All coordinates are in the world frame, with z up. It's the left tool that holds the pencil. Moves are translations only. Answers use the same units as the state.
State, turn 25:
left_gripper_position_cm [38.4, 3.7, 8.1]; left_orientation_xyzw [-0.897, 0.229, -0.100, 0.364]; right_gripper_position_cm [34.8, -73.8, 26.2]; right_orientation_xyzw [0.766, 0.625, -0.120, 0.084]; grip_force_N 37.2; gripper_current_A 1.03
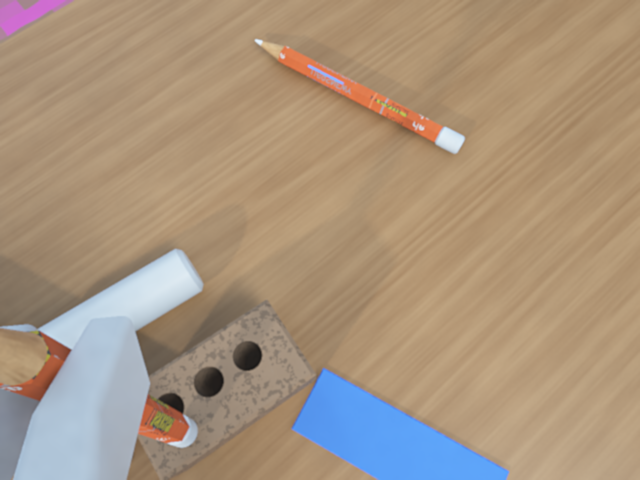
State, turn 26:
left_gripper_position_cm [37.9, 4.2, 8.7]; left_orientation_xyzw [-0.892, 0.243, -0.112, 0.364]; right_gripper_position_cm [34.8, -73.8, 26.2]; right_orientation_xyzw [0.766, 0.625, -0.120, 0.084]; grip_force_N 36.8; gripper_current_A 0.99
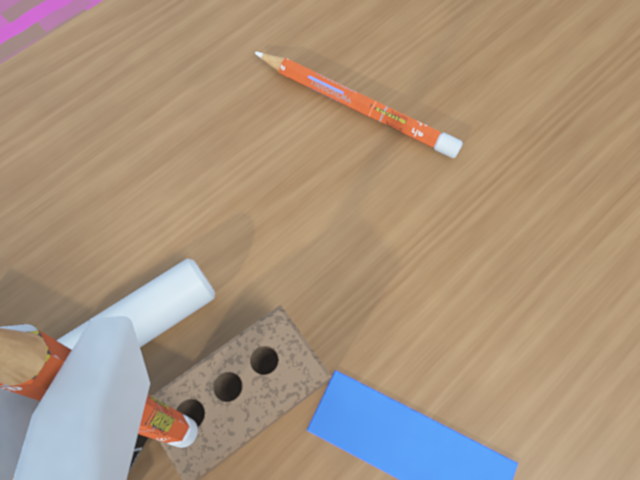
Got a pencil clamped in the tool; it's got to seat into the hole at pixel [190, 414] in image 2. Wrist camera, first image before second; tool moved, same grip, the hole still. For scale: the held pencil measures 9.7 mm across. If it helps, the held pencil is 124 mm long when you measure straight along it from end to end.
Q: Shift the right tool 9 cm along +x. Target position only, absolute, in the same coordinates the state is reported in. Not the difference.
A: [43.8, -73.8, 26.2]

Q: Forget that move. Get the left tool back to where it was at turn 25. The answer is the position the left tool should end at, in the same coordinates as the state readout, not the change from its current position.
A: [38.4, 3.7, 8.1]
